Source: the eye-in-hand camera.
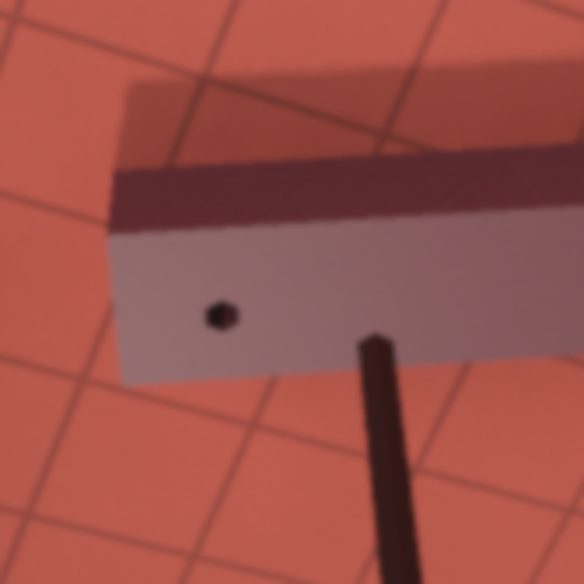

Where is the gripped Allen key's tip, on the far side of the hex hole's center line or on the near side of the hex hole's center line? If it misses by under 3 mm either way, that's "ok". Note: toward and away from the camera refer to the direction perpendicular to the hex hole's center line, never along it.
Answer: near side
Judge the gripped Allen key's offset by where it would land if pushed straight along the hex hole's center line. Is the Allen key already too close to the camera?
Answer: Yes
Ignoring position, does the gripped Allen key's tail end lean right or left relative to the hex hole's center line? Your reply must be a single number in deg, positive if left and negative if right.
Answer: 0
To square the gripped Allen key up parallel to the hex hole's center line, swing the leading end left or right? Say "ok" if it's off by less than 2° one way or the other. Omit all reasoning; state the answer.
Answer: ok
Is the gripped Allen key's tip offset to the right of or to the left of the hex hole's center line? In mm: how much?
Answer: 13 mm right
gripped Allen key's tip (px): [375, 348]
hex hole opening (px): [222, 316]
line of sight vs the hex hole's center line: 34°
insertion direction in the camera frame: [-0.11, -0.45, 0.89]
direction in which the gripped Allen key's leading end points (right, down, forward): [-0.11, -0.45, 0.88]
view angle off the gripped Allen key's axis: 35°
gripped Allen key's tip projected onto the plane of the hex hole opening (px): [359, 200]
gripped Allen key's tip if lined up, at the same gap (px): [220, 475]
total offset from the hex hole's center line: 17 mm
